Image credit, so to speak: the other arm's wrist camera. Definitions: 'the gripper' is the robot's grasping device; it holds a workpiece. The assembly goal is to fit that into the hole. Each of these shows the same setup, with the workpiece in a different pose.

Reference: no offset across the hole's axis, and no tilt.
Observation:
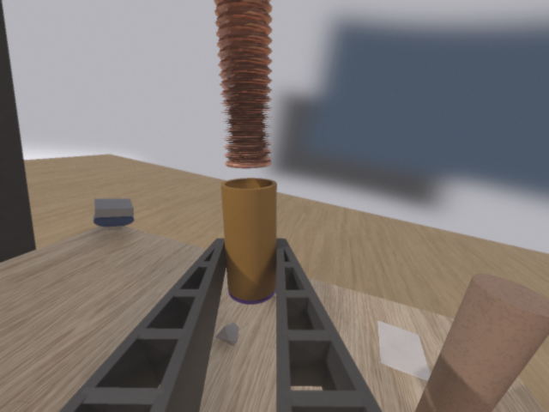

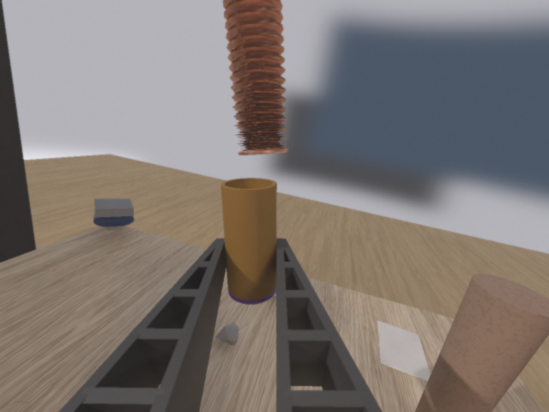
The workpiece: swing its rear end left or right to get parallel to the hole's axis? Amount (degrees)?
right, 3°
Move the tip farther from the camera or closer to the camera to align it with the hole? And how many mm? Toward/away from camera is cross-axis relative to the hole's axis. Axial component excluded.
farther, 8 mm
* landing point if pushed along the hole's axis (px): x=263, y=187
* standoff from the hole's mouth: 13 mm
